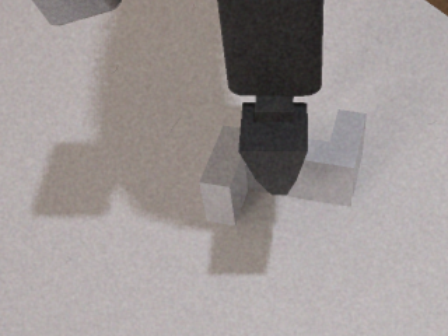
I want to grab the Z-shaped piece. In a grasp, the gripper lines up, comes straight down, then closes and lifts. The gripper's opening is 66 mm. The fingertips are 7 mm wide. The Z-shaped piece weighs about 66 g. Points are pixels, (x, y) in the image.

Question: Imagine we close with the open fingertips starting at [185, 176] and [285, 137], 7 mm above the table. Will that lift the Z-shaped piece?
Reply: No
